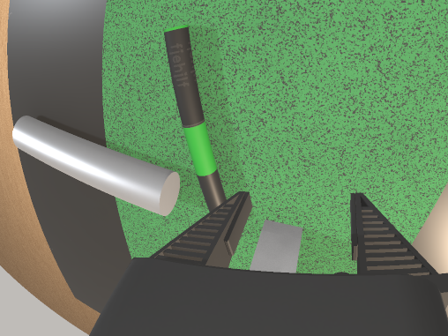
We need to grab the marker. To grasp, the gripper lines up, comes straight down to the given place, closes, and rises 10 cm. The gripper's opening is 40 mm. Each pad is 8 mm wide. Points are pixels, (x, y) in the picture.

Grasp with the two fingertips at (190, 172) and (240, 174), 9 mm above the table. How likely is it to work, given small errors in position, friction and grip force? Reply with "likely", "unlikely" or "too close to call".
too close to call
